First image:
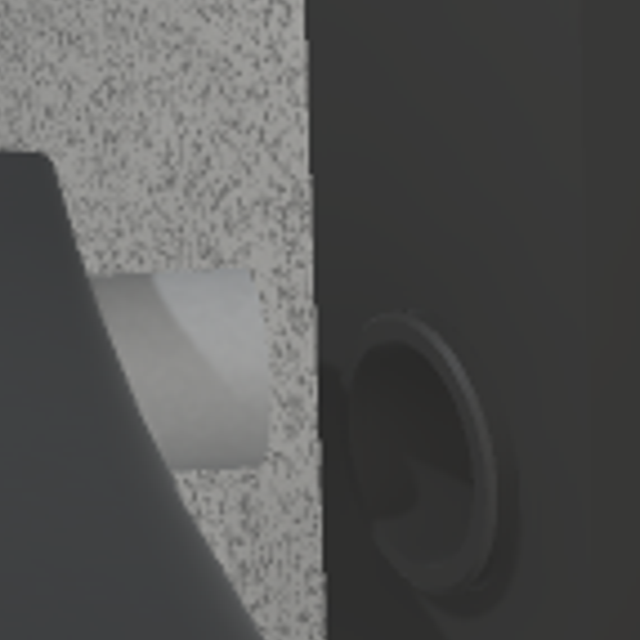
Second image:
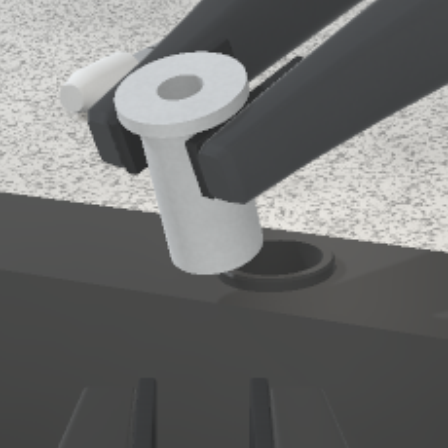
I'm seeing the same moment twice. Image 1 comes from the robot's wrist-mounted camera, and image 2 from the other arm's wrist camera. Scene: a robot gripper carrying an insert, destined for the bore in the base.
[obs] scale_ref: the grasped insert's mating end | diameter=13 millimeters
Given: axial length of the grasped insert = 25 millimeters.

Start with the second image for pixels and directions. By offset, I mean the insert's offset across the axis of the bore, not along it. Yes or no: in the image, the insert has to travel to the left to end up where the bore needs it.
No
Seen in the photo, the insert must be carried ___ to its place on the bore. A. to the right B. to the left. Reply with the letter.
A
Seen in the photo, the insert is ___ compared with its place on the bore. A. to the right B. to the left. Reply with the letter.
B
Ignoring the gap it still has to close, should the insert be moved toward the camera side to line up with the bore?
No
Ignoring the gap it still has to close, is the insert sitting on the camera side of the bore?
Yes
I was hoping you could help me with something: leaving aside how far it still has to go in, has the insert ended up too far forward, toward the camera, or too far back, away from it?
forward
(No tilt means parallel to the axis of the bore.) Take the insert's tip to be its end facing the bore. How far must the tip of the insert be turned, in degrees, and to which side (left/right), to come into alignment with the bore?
8.0 degrees, left
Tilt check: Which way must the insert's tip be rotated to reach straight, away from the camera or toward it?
The tip must be rotated 13.6° toward the camera.
